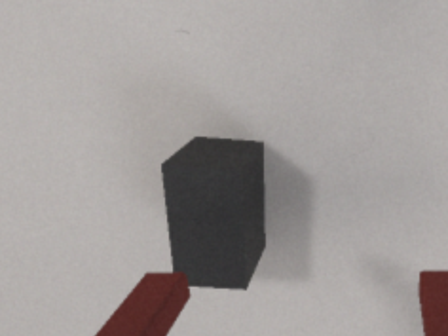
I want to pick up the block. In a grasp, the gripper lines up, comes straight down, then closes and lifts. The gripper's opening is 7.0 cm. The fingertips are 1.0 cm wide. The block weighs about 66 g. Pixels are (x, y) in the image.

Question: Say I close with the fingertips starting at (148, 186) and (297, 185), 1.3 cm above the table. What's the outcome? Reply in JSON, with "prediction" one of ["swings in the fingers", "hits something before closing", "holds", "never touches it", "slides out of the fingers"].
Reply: {"prediction": "holds"}
